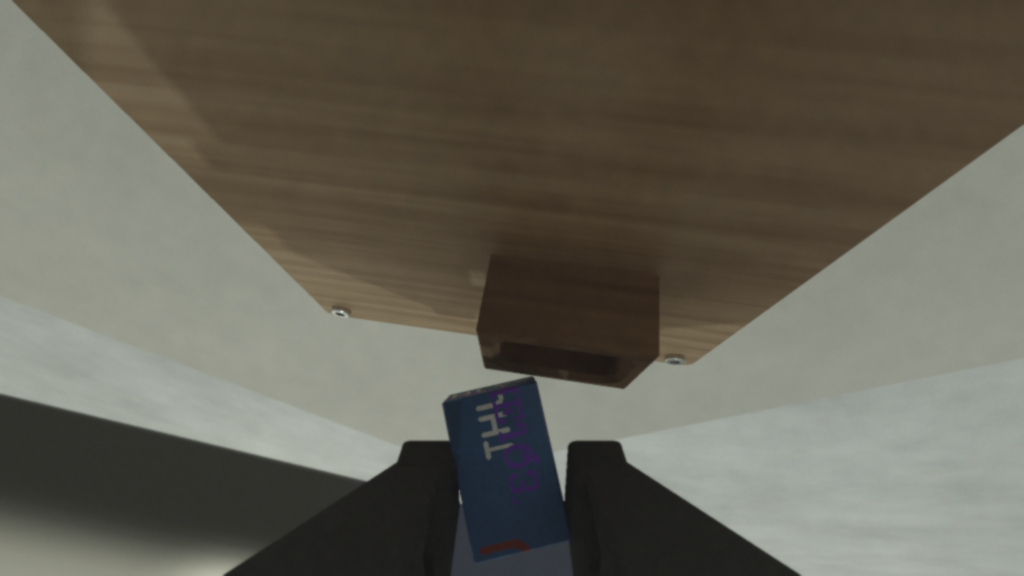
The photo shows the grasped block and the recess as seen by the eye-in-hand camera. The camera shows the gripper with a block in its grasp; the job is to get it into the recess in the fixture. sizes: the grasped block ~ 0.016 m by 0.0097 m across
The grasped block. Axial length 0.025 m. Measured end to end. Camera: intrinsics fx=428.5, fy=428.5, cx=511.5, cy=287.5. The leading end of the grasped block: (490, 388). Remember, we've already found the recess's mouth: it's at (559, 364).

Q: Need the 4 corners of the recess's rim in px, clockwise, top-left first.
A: (497, 342), (631, 361), (612, 383), (499, 366)
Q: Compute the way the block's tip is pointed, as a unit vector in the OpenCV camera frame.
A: [-0.22, -0.97, 0.10]
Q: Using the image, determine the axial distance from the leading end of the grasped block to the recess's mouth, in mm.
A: 4 mm
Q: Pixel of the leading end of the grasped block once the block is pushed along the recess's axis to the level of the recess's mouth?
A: (494, 364)
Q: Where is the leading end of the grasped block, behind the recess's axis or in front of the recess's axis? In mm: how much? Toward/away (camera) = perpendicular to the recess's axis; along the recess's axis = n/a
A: Behind, 6 mm
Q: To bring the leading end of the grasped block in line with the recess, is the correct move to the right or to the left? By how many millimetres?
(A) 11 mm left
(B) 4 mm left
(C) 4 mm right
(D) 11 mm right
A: D
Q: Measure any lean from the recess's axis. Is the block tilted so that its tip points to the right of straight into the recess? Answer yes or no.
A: no
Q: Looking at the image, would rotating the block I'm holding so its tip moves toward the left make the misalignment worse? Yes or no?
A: Yes
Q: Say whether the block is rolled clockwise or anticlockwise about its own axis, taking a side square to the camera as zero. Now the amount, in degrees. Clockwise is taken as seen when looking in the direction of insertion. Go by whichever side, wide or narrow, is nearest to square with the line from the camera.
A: Anticlockwise, 4°
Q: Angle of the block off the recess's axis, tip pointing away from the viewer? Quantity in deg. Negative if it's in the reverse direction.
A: -20
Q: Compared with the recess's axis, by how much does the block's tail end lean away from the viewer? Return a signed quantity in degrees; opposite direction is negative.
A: +20
